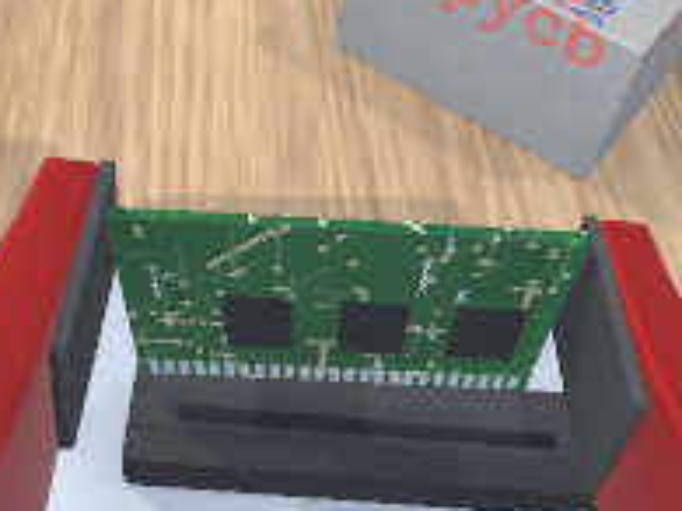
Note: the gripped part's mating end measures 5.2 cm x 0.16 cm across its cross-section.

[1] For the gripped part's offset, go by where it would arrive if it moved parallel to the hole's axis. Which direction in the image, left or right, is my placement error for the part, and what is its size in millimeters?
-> Left, 7 mm
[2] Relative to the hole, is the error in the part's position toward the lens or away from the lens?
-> Away from the lens
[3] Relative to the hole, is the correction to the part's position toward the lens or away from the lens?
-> Toward the lens
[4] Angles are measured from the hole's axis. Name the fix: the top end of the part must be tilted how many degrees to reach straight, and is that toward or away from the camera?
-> 6 degrees away from the camera
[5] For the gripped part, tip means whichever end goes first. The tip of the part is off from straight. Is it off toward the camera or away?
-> away
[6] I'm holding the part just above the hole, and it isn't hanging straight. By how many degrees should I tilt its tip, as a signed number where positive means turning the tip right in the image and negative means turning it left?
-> -4°
